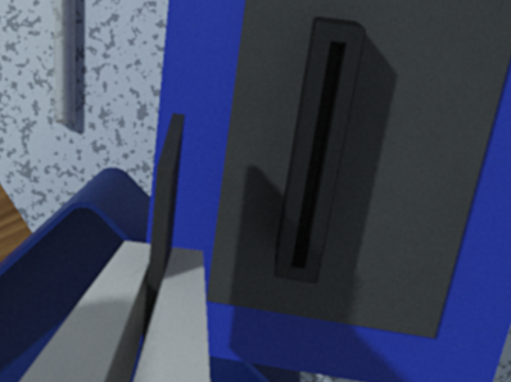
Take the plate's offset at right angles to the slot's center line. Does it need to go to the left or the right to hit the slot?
right

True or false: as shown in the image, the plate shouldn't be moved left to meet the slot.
True

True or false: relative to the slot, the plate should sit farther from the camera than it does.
False

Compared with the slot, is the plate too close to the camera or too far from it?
Too far

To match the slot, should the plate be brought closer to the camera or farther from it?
Closer

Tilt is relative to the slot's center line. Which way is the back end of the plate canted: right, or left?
It's canted right.

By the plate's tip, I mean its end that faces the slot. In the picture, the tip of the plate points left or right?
left

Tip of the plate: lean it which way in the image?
Right
